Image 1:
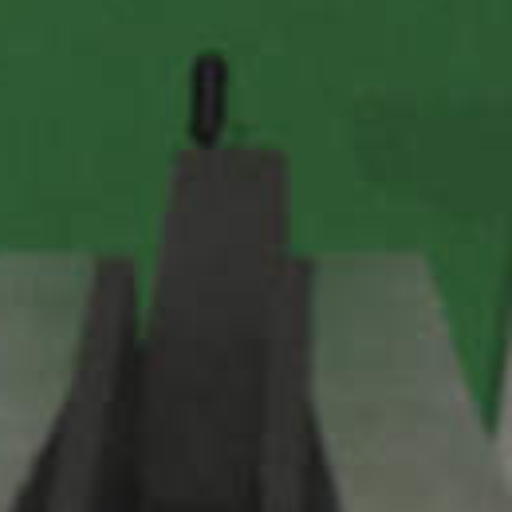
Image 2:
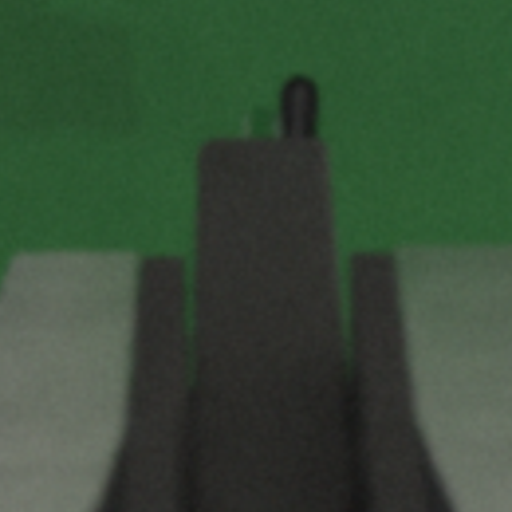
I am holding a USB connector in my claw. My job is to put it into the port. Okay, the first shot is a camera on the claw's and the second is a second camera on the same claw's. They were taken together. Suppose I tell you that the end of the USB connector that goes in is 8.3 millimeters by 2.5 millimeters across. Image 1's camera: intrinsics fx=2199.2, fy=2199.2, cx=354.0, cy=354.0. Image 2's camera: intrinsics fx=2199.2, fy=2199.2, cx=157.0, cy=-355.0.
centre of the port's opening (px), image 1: (208, 100)
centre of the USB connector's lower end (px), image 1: (236, 169)
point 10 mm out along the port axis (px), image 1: (206, 170)
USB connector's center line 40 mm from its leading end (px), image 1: (206, 473)
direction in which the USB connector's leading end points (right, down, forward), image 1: [0.00, -0.53, 0.85]
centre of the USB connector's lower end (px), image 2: (263, 161)
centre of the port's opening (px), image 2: (297, 133)
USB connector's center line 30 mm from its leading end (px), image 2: (270, 420)
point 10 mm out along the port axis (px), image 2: (296, 188)
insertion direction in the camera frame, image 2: [0.07, -0.15, 0.99]
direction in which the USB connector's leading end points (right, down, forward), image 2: [0.03, -0.24, 0.97]
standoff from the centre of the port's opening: 8 mm
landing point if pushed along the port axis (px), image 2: (266, 117)
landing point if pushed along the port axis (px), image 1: (237, 113)
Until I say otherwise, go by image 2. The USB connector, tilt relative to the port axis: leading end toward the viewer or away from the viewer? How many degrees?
toward, 6 degrees
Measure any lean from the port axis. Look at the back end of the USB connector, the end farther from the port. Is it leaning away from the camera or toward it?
Away
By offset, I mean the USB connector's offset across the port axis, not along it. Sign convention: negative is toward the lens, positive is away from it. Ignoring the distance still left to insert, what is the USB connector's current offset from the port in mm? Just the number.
-1
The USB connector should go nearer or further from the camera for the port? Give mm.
Further, 1 mm.
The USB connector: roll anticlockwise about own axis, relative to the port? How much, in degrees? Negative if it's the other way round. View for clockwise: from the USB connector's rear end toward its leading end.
4
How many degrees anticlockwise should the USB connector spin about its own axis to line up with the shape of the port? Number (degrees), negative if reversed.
-4
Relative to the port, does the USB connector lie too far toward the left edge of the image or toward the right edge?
It lies too far toward the left edge.
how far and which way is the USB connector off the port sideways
2 mm left
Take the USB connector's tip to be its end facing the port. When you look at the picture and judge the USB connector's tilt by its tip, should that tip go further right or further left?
The tip should go further right.
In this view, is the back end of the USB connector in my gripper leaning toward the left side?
No
